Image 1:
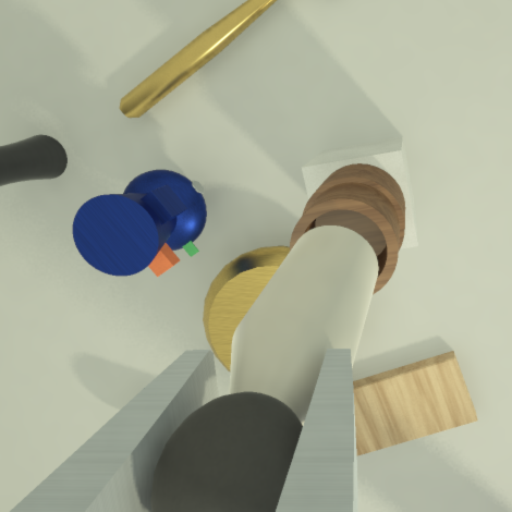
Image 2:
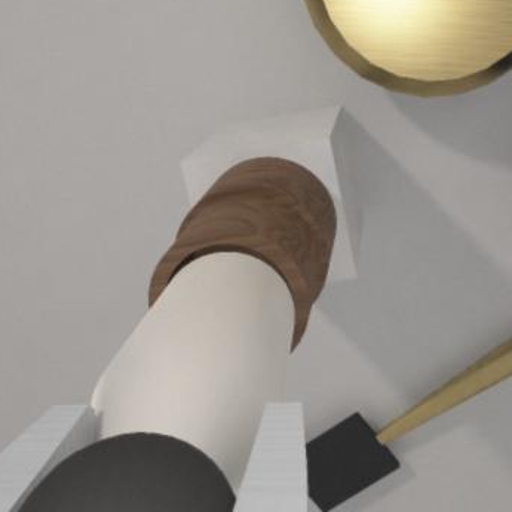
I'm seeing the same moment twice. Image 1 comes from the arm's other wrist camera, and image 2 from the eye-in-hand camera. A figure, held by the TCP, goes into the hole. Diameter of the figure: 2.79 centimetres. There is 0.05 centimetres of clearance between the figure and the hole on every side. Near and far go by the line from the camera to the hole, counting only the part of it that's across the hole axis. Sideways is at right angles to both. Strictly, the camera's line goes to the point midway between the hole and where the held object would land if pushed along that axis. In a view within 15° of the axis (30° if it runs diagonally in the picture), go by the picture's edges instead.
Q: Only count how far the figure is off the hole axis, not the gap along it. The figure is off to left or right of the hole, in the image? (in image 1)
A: Left
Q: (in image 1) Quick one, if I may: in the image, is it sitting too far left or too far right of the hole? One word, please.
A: left
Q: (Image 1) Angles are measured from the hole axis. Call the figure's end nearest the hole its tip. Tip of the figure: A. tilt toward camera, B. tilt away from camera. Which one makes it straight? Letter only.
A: B
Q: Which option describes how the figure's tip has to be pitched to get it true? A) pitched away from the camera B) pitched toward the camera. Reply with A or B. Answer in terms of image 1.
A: A
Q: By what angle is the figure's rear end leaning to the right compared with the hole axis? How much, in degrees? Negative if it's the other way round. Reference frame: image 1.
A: -1.7
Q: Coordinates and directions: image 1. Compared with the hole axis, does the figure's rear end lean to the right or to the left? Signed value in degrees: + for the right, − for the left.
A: -1.7
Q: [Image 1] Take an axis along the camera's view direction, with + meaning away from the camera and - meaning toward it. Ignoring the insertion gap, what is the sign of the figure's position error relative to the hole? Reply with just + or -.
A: +
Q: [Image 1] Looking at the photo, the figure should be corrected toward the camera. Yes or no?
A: Yes
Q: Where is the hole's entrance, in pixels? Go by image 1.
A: x=343, y=251
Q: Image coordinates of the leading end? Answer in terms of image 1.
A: x=334, y=265
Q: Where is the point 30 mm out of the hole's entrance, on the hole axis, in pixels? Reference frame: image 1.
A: x=328, y=291
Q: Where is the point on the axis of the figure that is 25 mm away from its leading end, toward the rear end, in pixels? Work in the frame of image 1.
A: x=313, y=311
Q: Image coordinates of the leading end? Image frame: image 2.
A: x=228, y=315
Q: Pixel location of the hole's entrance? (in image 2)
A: x=229, y=304
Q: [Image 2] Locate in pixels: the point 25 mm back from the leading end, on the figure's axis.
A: x=206, y=367
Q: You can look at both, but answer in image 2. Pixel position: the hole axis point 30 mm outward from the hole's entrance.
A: x=192, y=378
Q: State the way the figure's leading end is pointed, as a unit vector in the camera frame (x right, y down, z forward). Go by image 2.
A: [-0.06, -0.14, 0.99]
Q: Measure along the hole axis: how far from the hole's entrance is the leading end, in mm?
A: 8.3 mm
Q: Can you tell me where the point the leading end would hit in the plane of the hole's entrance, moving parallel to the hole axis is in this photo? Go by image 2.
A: x=236, y=298
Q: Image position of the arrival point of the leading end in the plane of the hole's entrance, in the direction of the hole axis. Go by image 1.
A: x=338, y=255
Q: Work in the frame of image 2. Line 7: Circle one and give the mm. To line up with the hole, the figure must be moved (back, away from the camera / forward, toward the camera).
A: Back, away from the camera, 2.2 mm
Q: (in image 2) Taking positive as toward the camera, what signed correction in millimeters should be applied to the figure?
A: -2.2 mm
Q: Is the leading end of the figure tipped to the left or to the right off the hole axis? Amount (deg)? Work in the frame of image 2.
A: Left, 1.1°
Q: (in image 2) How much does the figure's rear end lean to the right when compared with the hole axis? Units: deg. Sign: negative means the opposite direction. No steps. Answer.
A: 1.1
